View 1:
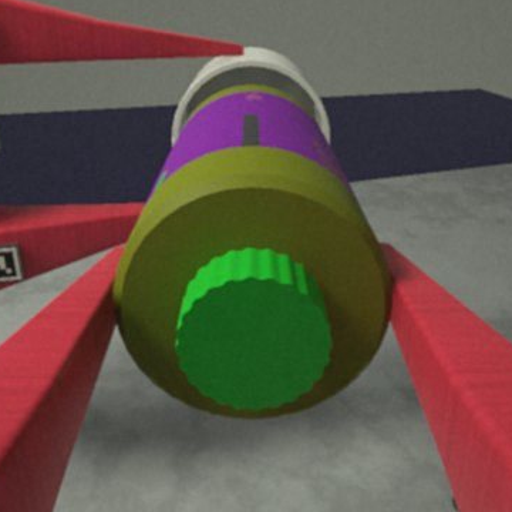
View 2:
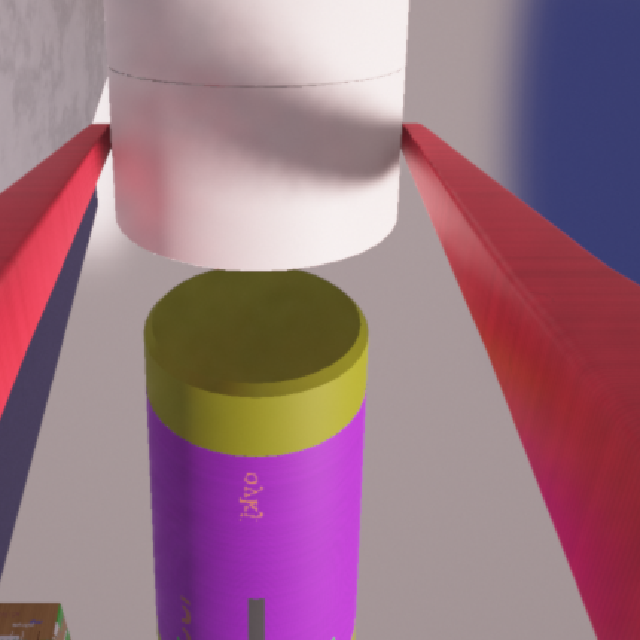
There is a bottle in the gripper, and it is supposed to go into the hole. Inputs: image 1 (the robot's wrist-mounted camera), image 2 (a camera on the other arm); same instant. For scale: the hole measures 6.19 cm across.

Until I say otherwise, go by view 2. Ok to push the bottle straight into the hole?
Yes. It's lined up and straight, so slide it straight in.
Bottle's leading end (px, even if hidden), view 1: (251, 160)
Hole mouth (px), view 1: (251, 141)
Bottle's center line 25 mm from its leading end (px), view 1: (251, 180)
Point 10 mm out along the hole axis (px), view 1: (251, 147)
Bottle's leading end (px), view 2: (256, 314)
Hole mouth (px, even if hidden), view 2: (256, 204)
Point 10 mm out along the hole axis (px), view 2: (256, 242)
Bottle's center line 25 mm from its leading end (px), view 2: (256, 399)
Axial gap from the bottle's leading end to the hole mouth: 29.7 mm
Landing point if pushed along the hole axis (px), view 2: (256, 204)
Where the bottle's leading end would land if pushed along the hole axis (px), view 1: (251, 141)
